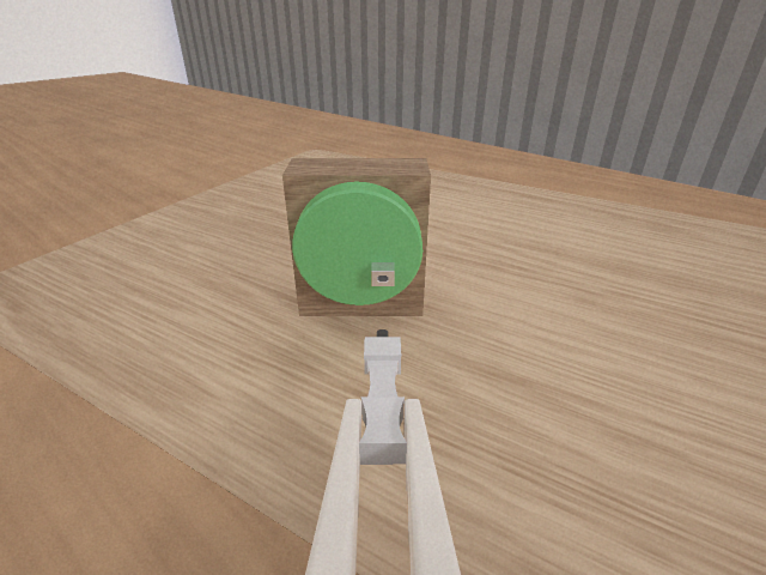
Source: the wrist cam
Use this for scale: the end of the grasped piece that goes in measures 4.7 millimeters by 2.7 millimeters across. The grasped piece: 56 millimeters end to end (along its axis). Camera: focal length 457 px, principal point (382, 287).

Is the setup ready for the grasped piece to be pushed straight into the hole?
Yes. It's lined up and straight, so push it straight in.
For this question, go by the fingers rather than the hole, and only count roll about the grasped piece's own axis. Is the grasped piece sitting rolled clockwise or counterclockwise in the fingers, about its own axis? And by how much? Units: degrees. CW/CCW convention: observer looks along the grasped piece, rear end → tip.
Unclear from this view: somewhere between 5 degrees clockwise and 28 degrees counterclockwise. A closer look or another angle would help.
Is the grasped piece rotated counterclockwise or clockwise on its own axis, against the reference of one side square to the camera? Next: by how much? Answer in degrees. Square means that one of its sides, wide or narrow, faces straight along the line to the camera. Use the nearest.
Can't tell exactly from this view: probably between 21 degrees clockwise and 12 degrees counterclockwise. A closer look or another angle would help.
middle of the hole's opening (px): (382, 278)
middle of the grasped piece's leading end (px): (382, 332)
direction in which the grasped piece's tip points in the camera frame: [0.00, -0.54, 0.84]
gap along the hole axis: 3.96 cm
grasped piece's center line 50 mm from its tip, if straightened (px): (382, 436)
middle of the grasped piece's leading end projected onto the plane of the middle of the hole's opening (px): (382, 279)
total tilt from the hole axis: 0 degrees
